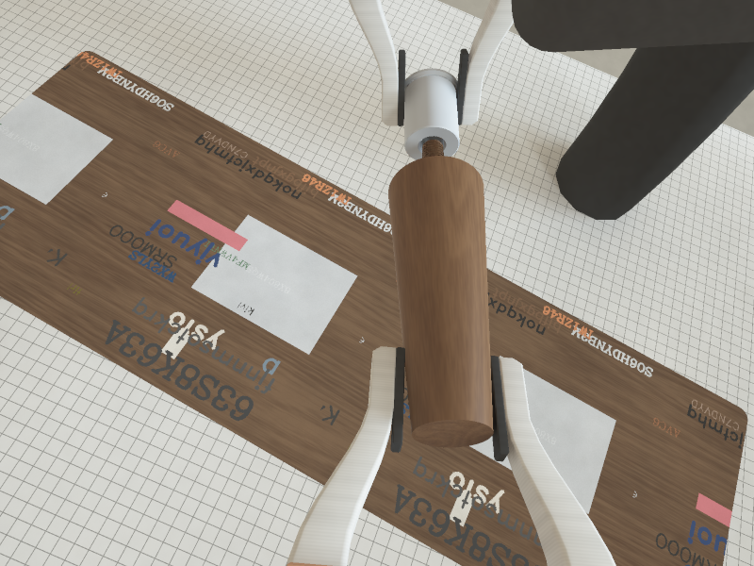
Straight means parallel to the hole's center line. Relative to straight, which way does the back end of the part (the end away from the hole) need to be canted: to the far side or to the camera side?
Far side
